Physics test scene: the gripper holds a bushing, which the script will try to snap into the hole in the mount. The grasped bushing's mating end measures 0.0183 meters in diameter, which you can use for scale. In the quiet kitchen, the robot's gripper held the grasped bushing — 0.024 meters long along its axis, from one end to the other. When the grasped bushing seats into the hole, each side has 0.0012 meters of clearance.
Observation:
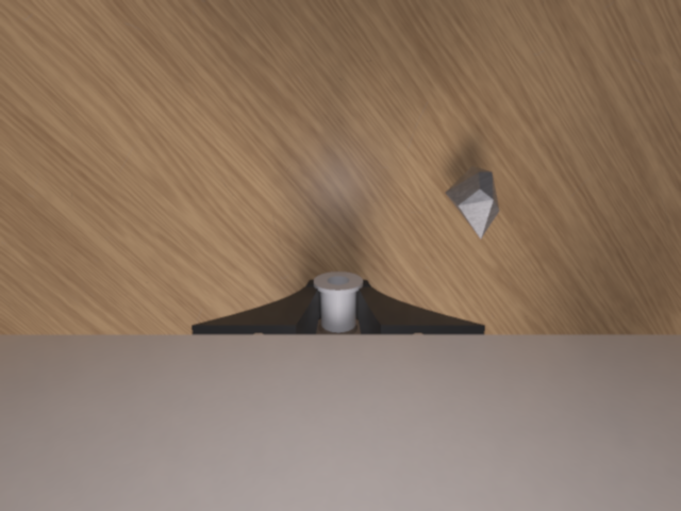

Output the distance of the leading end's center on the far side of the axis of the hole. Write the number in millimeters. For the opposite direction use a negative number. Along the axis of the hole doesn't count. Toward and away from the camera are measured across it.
1.1
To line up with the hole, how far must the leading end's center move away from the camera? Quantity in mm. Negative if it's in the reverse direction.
-1.1
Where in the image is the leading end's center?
[338, 322]
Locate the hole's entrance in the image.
[338, 327]
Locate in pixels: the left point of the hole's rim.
[318, 327]
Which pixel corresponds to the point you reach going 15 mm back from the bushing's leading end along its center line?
[338, 297]
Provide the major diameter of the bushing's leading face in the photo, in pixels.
34
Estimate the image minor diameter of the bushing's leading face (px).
18
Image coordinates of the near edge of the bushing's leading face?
[338, 332]
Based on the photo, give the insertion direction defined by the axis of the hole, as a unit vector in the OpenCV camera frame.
[0.00, 0.97, 0.26]
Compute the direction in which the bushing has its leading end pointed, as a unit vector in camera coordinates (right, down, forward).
[0.01, 0.95, 0.30]
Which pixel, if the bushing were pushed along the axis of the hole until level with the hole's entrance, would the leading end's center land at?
[338, 326]
